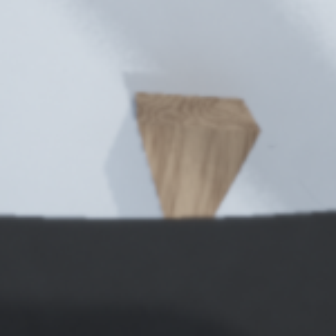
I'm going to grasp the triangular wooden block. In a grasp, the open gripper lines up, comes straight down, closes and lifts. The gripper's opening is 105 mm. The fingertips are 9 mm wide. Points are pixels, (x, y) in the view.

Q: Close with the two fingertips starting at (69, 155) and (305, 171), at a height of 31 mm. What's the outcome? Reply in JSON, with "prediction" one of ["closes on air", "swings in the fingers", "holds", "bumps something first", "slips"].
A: {"prediction": "holds"}
